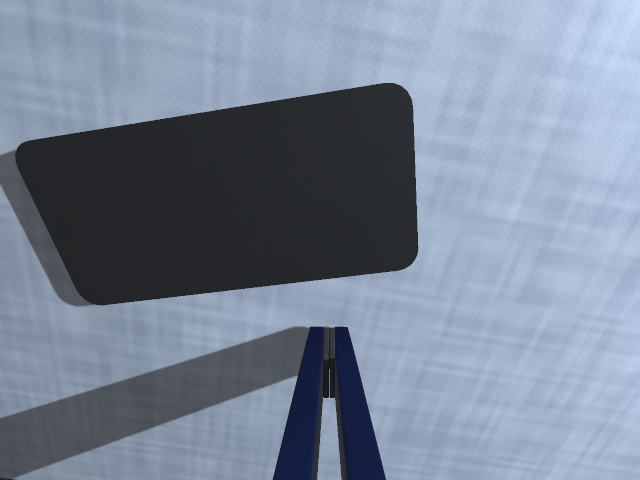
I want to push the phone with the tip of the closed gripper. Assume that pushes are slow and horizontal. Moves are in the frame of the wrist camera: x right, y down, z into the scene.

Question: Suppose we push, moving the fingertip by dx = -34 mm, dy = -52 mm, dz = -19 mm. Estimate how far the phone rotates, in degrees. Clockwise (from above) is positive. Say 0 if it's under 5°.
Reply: 0

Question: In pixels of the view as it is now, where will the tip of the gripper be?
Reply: (243, 229)
